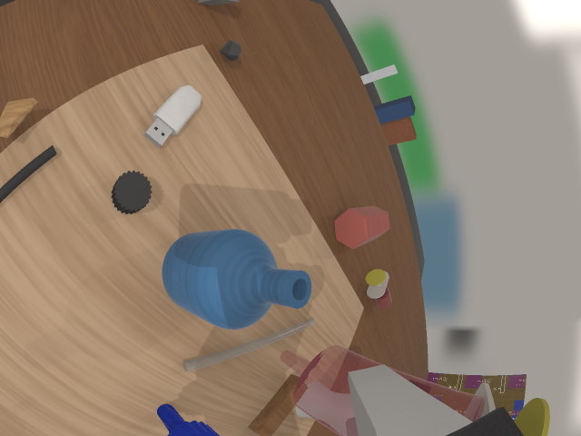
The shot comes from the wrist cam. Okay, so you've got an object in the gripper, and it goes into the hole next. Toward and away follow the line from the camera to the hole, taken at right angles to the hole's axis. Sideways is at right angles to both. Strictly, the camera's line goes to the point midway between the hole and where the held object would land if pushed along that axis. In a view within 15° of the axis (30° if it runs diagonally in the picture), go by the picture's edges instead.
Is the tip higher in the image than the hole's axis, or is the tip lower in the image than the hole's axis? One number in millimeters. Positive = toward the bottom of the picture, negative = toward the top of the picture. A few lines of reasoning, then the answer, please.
Tip at [285, 355], hole at [300, 289]
Gap along the axis ≈ 0.8 mm
Pushed straight in, it lands at [283, 354]
Its miss has a component of 67.8 px toward the bottom of the picture
Scale that way ≈ 2.86 px/mm
Offset = 67.8 / 2.86 = 23.7 mm
Answer: 23.7
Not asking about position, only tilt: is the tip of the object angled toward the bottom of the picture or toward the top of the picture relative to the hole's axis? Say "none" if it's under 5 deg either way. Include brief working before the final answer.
Tip at [285, 355]
20 mm back along its center line: [331, 384]
If it were straight, that would be at [336, 372]
The difference has a component of 12.8 px toward the bottom of the picture
At about 3.23 px/mm, that's 12.8 / 3.23 = 4.0 mm
Its tail end leans asin(4.0 / 20) = 12° that way, so its tip points toward the top of the picture
Answer: up
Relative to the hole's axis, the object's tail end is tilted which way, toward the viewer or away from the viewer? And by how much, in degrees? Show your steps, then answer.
Tip at [285, 355]
20 mm back along its center line: [331, 384]
If it were straight, that would be at [336, 372]
The difference has a component of 0.3 px toward the viewer
At about 1.63 px/mm, that's 0.3 / 1.63 = 0.2 mm
Its tail end leans asin(0.2 / 20) = 1° that way, so its tip points away from the viewer
Answer: 1 deg toward
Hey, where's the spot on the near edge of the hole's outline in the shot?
[293, 286]
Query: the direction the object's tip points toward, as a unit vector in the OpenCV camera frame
[-0.68, -0.08, 0.73]
